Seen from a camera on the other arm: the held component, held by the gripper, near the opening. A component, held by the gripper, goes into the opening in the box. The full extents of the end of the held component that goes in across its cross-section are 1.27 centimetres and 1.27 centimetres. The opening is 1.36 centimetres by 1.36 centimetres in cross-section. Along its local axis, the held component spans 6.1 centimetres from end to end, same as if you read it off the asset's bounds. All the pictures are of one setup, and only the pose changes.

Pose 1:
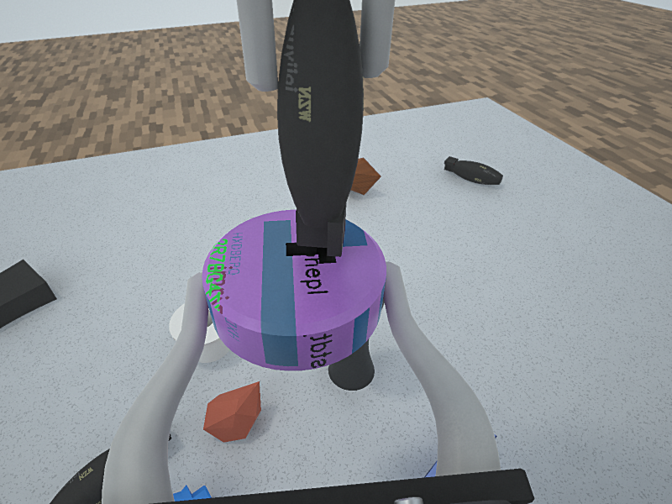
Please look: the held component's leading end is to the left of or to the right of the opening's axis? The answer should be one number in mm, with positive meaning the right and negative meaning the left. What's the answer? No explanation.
3.1

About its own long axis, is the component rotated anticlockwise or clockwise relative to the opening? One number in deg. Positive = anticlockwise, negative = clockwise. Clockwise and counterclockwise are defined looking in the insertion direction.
-12.0

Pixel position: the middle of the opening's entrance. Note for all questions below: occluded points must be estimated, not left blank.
[309, 248]

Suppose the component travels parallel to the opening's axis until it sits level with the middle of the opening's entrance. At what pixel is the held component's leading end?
[320, 248]

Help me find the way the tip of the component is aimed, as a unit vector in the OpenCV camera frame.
[-0.01, 0.81, 0.59]

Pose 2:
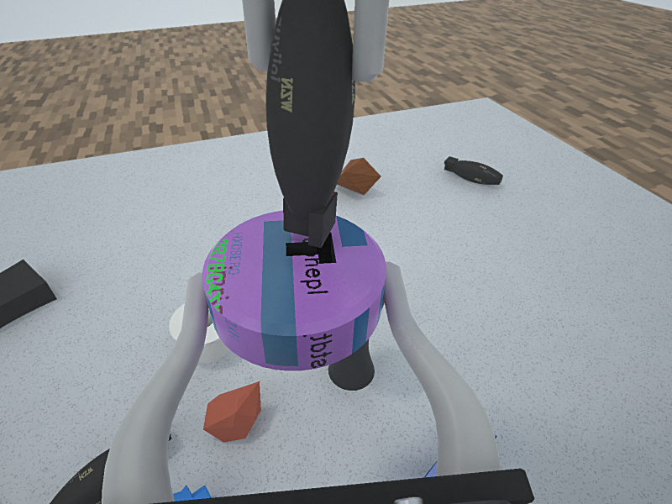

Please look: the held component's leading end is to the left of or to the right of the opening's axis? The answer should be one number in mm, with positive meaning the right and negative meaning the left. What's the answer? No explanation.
-0.5

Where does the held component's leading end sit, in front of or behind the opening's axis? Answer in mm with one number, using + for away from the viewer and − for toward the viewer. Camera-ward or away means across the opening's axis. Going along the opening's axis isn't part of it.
4.3

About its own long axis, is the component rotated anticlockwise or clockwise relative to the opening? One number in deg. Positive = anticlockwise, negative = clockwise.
-23.4

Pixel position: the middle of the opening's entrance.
[309, 248]

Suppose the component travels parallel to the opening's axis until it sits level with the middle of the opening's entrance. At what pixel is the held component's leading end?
[307, 238]

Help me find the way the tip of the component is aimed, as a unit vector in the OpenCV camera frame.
[-0.05, 0.79, 0.61]

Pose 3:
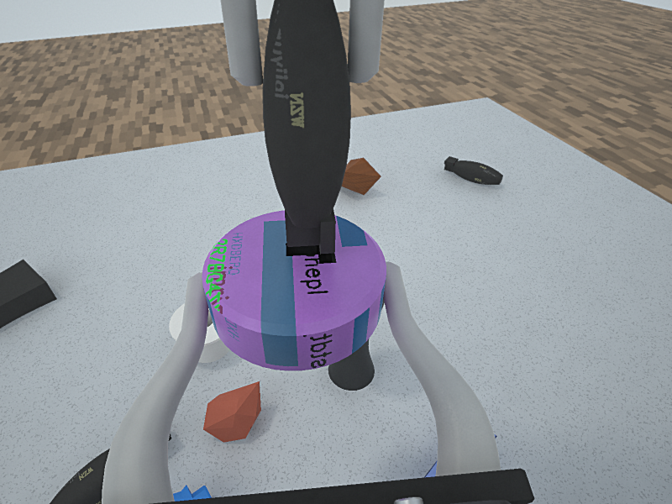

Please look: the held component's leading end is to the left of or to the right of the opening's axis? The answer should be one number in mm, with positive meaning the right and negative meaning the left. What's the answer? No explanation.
0.0

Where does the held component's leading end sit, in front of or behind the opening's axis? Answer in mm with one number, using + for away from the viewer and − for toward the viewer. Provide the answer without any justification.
0.0

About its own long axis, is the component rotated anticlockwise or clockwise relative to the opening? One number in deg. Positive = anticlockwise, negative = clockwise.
0.0

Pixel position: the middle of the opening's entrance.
[309, 248]

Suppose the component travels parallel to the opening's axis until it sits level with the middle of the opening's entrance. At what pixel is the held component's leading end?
[309, 248]

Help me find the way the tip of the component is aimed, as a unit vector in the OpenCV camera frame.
[0.00, 0.76, 0.65]

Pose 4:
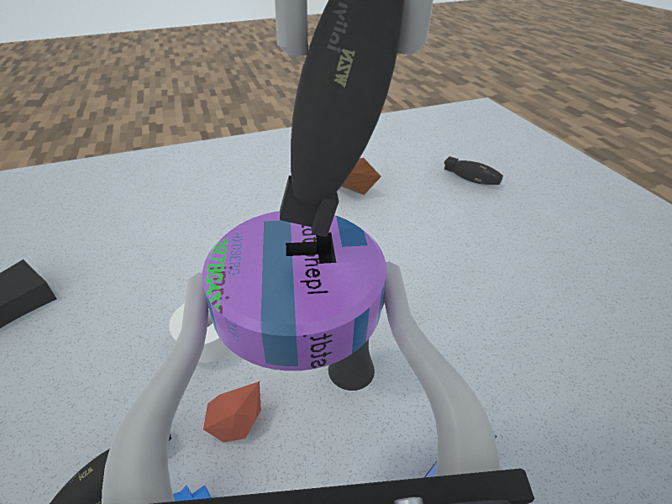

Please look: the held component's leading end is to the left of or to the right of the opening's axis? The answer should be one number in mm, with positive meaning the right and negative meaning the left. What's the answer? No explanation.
-1.9

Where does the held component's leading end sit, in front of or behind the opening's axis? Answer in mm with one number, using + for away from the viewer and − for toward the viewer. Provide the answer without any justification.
0.5

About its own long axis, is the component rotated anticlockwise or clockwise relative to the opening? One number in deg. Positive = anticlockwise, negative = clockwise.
-2.3

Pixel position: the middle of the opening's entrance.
[309, 248]

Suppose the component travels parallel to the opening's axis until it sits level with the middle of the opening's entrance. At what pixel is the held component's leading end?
[303, 247]

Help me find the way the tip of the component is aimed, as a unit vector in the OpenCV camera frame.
[-0.28, 0.82, 0.51]

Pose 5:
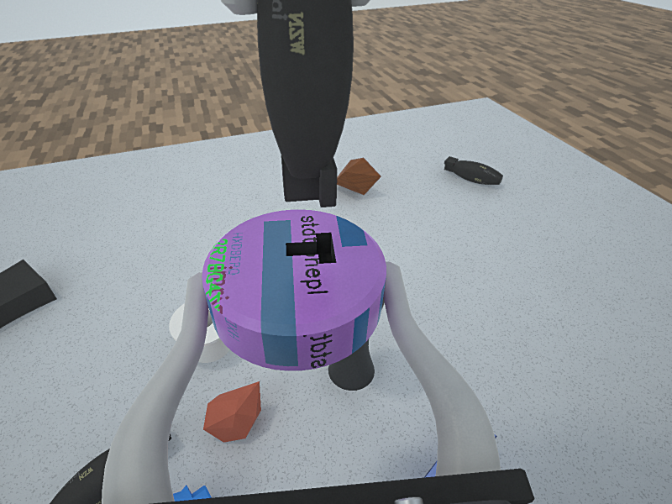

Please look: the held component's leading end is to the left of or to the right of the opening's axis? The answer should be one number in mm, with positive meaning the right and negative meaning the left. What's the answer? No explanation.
0.0

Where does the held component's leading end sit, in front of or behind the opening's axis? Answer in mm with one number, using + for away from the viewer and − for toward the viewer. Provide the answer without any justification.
2.2

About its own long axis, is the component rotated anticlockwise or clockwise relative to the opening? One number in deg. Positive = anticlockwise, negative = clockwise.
2.7

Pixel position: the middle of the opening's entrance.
[309, 248]

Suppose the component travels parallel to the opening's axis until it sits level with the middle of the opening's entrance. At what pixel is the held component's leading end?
[309, 243]

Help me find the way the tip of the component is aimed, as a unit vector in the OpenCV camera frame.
[0.00, 0.76, 0.65]

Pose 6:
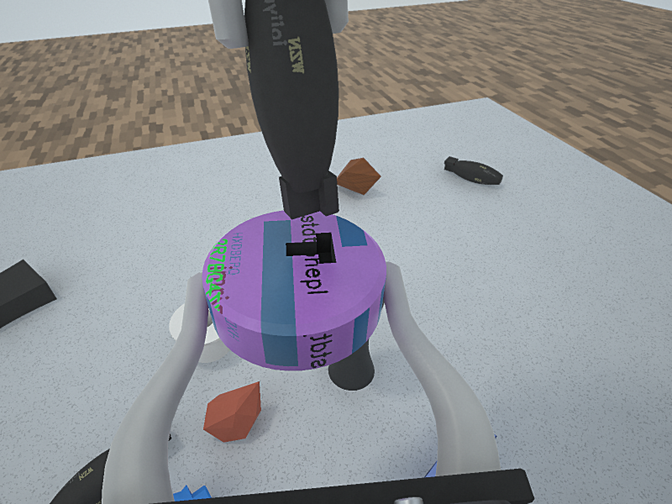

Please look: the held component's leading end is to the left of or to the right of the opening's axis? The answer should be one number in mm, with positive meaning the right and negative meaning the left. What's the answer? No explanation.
-0.1

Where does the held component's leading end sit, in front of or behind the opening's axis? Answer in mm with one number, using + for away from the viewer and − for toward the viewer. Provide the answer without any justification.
5.6

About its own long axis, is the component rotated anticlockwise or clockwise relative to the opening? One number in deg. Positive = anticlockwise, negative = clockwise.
21.1

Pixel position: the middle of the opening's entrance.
[309, 248]

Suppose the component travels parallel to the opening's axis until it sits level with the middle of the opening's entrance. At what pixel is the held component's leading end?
[309, 236]

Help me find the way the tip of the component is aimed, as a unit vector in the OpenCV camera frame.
[0.09, 0.84, 0.54]

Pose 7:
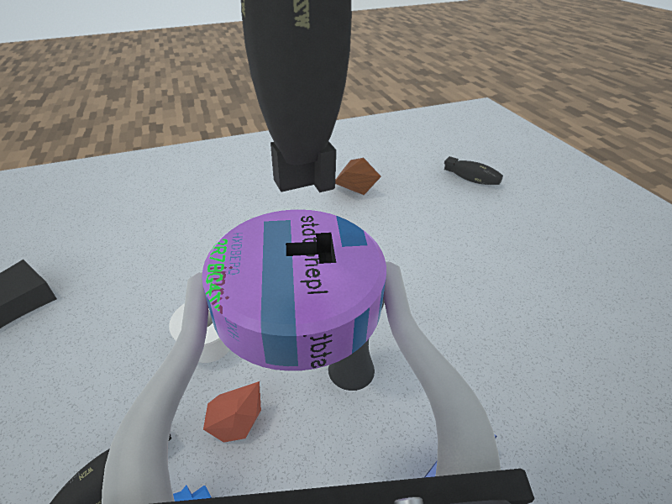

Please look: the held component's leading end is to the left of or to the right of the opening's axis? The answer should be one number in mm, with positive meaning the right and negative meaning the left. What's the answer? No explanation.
-1.7

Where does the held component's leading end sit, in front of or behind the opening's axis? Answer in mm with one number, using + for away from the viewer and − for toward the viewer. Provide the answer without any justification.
-0.3

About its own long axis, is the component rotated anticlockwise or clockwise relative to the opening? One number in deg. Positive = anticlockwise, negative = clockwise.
17.6

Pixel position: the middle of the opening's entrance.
[309, 248]

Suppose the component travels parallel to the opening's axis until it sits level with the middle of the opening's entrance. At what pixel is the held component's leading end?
[303, 249]

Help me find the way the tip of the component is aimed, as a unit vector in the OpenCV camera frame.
[-0.01, 0.73, 0.68]

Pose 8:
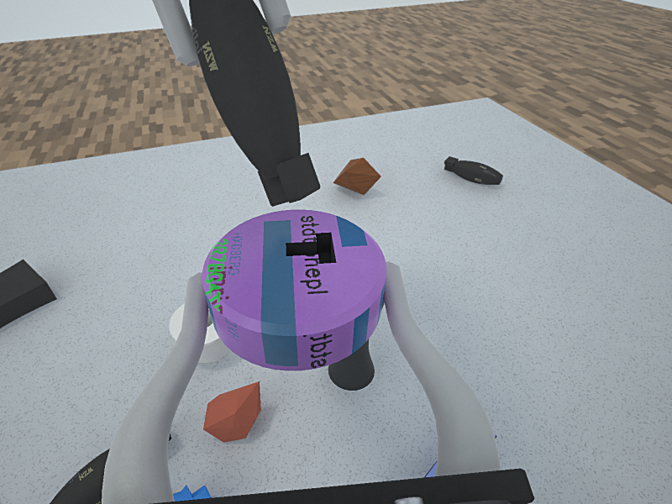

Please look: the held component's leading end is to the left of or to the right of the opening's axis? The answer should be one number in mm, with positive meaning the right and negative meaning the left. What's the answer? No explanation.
-4.2

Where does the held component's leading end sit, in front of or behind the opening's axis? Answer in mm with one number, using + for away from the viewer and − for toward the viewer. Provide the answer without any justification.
10.4

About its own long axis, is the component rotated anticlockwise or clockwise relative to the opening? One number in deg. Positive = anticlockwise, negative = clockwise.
-27.2

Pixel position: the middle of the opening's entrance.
[309, 248]

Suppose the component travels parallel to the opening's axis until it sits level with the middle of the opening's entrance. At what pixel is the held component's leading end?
[294, 226]

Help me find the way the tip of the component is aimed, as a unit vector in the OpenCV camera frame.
[0.33, 0.91, 0.24]
